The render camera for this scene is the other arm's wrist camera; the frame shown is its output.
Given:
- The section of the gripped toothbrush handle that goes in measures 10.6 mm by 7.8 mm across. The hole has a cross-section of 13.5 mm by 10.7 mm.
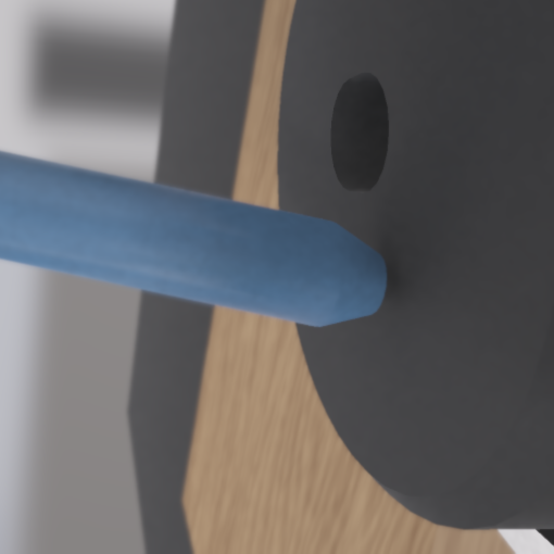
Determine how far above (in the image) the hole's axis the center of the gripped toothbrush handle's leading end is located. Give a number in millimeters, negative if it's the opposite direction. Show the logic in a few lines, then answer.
Leading end at (366, 281), hole at (355, 133)
Gap along the axis ≈ 1.8 mm
Pushed straight in, it lands at (389, 281)
Its miss has a component of 146.9 px toward the bottom of the picture
Scale that way ≈ 11.82 px/mm
Offset = 146.9 / 11.82 = 12.4 mm
Final answer: -12.4

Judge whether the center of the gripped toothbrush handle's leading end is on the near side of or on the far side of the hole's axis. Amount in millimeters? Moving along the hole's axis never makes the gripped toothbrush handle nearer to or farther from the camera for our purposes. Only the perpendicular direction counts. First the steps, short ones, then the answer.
Leading end at (366, 281), hole at (355, 133)
Gap along the axis ≈ 1.8 mm
Pushed straight in, it lands at (389, 281)
Its miss has a component of 29.2 px to the near side
Scale that way ≈ 4.98 px/mm
Offset = 29.2 / 4.98 = 5.9 mm
Final answer: 5.9 mm to the near side

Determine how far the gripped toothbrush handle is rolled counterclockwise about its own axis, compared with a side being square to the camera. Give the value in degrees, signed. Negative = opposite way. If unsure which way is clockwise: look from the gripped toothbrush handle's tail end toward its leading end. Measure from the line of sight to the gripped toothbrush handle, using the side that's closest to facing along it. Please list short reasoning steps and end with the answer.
Across its leading end, its midline runs from (362, 312) to (370, 251)
Square to the camera, that would run from (362, 312) to (370, 251)
So it's rolled about 0°
Final answer: 0

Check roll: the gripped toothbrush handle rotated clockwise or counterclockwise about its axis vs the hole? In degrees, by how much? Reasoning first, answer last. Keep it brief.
Across its leading end, its midline runs from (362, 312) to (370, 251)
Matched to the hole, that would run from (360, 311) to (372, 252)
So it's rolled about 9° counterclockwise
Final answer: 9 degrees counterclockwise

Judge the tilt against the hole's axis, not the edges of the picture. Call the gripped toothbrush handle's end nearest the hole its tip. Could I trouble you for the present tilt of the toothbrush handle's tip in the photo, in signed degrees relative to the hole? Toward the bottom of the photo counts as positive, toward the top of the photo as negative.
+12°

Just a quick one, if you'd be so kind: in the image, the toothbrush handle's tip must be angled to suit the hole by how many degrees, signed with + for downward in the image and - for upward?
-12°

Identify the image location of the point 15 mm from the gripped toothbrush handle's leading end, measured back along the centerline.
(177, 241)

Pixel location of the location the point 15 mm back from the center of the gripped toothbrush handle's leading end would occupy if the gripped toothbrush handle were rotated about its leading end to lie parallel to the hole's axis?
(172, 282)

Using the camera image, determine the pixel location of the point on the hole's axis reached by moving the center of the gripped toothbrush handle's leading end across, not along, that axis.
(335, 133)

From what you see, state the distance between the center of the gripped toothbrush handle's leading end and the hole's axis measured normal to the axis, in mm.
13.7
